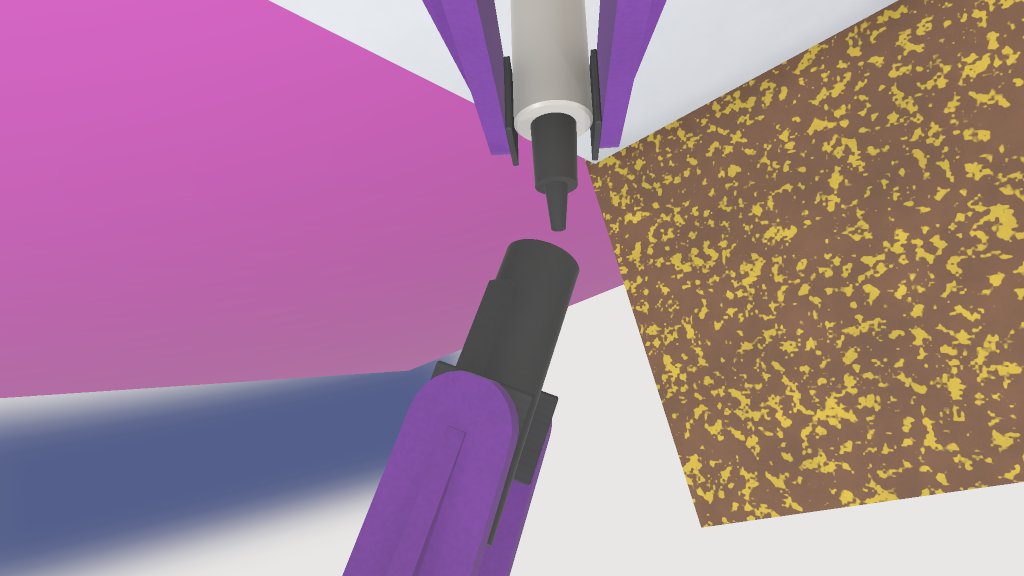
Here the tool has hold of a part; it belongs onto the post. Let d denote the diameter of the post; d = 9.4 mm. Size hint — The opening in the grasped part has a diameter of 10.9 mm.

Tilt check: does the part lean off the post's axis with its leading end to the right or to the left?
Right

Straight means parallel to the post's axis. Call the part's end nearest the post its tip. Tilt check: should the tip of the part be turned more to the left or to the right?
left

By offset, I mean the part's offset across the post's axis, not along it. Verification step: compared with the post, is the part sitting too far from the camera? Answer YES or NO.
YES

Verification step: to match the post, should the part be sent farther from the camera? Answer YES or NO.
NO

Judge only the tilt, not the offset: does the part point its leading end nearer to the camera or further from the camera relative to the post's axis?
Further

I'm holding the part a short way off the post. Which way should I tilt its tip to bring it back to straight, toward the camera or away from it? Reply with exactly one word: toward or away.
toward
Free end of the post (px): (558, 228)
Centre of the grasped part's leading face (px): (543, 260)
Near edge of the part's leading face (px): (544, 240)
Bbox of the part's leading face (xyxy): [507, 237, 579, 280]
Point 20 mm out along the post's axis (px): (563, 329)
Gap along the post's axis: 5.7 mm
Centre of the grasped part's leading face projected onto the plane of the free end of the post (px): (542, 232)
